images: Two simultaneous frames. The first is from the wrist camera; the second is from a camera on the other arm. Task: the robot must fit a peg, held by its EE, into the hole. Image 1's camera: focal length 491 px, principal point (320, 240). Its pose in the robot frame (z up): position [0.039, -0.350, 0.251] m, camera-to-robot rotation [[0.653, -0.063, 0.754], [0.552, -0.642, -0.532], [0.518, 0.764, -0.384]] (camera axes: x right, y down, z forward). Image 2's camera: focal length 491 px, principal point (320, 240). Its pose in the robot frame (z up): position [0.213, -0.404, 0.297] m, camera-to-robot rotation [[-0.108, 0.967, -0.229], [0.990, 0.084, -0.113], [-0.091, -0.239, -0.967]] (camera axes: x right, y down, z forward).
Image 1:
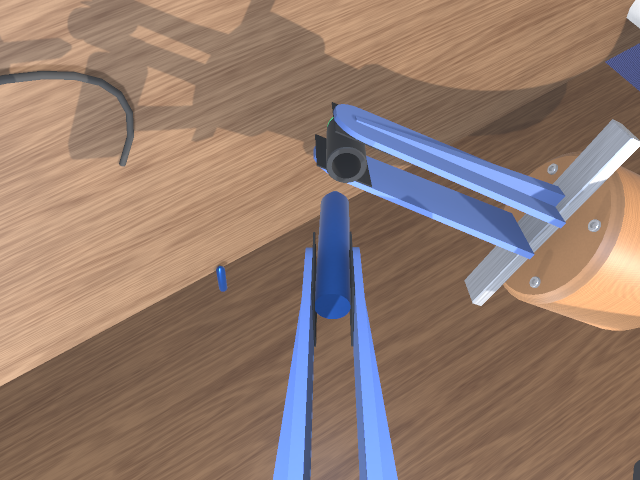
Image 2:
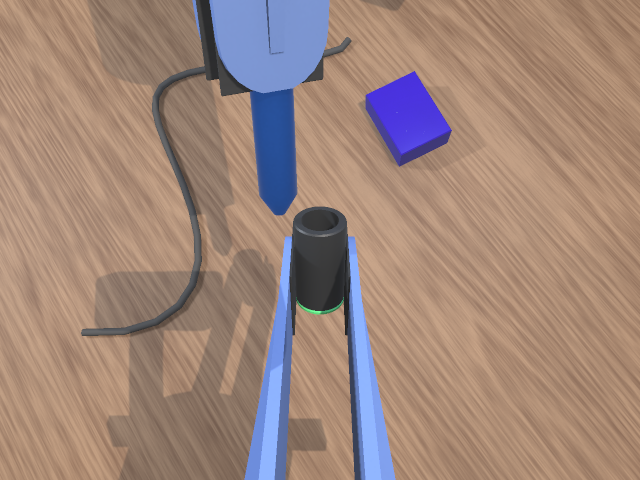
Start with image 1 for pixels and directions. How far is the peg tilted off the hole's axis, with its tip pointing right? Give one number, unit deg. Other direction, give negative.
+0.8

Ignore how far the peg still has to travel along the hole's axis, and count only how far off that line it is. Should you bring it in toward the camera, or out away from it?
In toward the camera

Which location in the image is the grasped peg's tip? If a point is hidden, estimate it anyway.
(335, 194)

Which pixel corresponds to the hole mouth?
(346, 165)

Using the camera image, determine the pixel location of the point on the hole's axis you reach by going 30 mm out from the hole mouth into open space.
(348, 216)

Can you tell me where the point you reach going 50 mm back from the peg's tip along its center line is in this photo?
(332, 293)

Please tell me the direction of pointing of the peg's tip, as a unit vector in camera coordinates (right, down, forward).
[0.04, -0.63, 0.78]

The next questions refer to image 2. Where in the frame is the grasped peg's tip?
(279, 212)

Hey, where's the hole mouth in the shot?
(320, 220)

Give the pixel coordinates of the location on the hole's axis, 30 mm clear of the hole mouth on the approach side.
(320, 113)

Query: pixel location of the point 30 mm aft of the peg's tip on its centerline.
(272, 101)

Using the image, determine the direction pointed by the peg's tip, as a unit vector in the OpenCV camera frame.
[0.01, 0.81, 0.58]

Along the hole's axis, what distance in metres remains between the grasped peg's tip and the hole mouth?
0.003 m

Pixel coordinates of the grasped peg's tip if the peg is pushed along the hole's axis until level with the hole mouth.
(280, 221)

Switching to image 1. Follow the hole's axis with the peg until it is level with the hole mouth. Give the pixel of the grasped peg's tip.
(335, 190)
